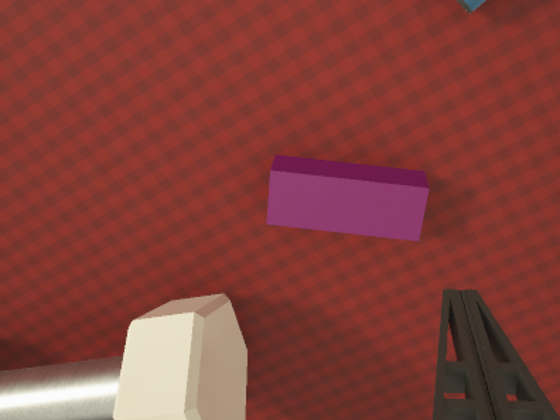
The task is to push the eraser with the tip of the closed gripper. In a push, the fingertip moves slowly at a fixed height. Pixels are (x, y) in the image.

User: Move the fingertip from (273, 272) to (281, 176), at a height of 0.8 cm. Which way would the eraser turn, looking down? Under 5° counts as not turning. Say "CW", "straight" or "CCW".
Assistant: CW
